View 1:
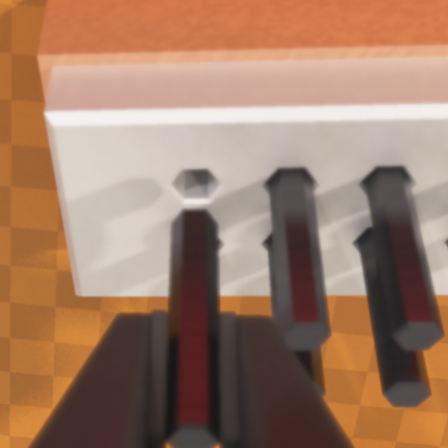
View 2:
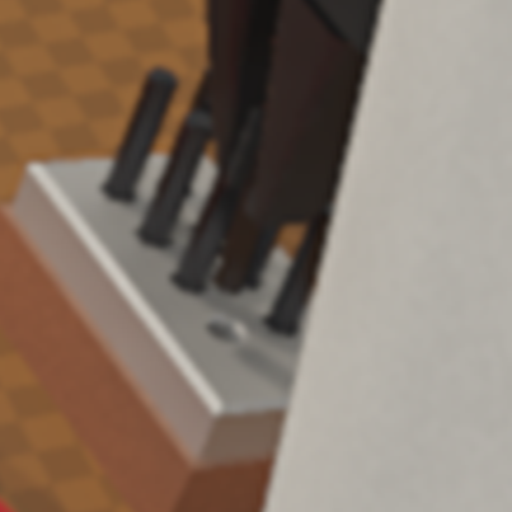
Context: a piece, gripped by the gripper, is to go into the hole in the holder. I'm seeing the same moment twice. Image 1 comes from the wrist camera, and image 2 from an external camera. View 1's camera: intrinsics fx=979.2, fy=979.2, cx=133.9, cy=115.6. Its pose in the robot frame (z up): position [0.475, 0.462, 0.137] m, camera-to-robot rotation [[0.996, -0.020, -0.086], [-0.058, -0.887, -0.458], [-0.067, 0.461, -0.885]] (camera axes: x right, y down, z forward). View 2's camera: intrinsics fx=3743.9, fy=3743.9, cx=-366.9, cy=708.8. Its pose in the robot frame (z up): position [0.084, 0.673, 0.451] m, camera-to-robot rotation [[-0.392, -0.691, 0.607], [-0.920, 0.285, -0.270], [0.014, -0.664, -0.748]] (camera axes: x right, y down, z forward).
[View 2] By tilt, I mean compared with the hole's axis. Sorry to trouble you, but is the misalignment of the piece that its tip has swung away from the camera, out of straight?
Yes
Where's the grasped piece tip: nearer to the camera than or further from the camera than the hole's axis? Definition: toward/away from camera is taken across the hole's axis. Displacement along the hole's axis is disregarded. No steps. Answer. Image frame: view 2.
nearer
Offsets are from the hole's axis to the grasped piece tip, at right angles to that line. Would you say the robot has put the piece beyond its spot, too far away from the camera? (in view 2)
No
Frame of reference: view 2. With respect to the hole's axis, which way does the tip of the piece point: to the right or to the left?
right
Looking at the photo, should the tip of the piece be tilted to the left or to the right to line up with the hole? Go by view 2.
To the left.
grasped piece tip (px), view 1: [194, 221]
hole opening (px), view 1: [195, 186]
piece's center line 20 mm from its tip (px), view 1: [193, 348]
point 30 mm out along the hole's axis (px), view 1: [194, 376]
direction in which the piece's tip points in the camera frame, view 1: [0.05, -0.60, 0.80]
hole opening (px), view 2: [225, 329]
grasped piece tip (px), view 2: [228, 286]
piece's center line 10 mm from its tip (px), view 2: [245, 239]
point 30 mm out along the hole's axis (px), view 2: [286, 186]
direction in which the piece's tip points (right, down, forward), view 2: [-0.17, 0.70, 0.69]
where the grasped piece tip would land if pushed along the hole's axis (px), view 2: [209, 331]
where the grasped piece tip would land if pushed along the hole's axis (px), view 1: [195, 169]
